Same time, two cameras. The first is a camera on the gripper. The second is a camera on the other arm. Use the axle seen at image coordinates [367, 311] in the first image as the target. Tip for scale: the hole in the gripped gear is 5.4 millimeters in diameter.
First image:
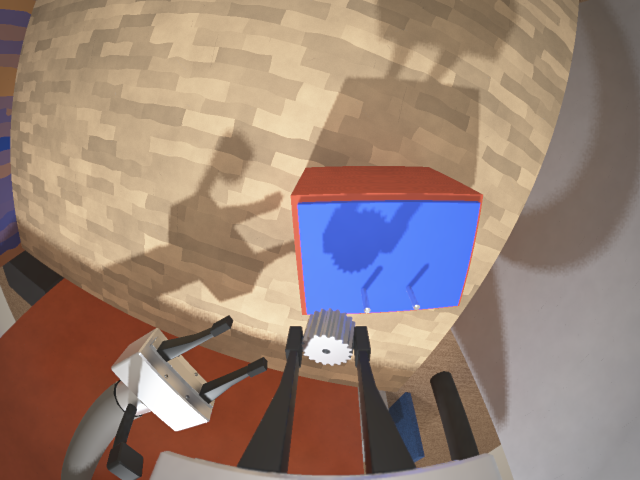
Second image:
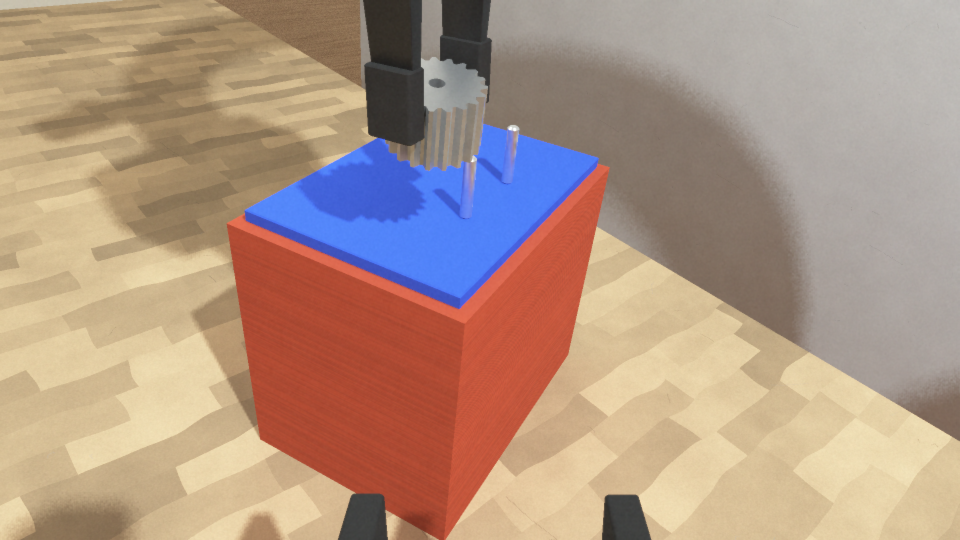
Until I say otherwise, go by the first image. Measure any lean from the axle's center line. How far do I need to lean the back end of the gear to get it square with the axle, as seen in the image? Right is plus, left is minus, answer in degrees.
10°
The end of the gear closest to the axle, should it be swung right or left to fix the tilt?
It should be swung left.
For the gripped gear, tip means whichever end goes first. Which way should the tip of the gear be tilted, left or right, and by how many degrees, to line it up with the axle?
Left, 10 degrees
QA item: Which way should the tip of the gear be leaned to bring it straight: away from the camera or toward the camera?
The tip should be leaned 6° away from the camera.
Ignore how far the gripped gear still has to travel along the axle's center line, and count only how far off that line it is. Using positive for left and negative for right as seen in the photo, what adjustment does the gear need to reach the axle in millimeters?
-25.1 mm
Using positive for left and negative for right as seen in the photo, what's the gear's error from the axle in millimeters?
+25.1 mm
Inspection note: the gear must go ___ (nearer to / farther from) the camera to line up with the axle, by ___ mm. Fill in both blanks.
Farther from, 4.0 mm
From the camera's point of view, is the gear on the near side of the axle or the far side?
The near side.
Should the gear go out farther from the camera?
Yes
